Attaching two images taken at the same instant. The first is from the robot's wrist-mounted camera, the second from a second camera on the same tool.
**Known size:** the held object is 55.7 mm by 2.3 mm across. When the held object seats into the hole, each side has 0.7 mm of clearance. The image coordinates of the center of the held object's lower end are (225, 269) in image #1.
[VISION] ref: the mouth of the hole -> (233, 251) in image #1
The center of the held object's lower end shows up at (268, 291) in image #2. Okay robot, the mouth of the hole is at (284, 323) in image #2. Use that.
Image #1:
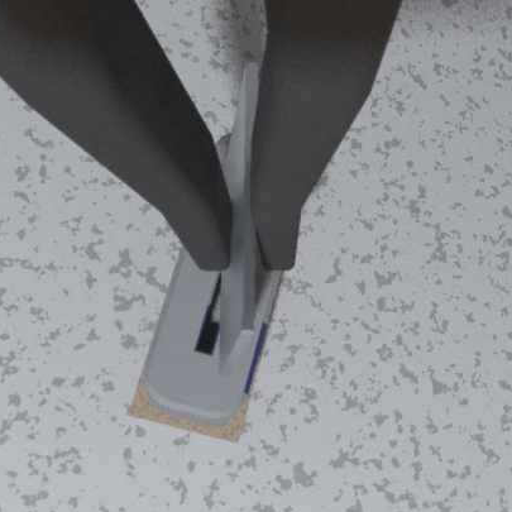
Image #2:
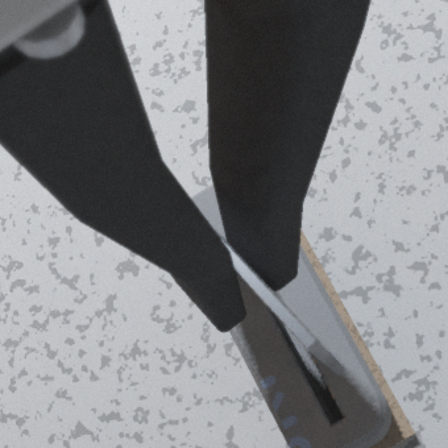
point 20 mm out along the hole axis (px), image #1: (241, 219)
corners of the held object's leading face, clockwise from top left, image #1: (224, 170), (232, 171), (227, 375), (218, 375)
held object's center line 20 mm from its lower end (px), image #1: (236, 235)
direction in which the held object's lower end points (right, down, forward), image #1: [-0.26, 0.20, 0.95]
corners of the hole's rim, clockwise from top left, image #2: (229, 234), (241, 227), (343, 417), (330, 424)
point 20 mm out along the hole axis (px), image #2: (264, 300)
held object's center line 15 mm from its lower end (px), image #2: (250, 274)
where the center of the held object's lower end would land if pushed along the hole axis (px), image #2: (273, 298)
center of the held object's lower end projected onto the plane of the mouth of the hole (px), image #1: (224, 276)
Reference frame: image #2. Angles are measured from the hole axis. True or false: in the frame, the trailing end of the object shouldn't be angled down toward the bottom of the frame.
True
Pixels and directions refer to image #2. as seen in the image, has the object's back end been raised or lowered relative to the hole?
it's been lowered.
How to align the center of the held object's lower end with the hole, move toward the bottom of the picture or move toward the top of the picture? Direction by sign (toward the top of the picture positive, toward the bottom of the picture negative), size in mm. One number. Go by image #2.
-6.7
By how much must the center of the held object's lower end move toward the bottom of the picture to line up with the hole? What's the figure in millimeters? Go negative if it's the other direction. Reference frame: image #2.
6.7
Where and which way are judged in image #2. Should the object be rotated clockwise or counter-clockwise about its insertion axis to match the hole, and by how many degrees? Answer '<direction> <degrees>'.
clockwise 14
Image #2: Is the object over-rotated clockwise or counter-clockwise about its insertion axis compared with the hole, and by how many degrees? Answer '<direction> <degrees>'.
counter-clockwise 14
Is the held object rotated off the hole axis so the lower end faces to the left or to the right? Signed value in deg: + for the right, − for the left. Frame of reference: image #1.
-1
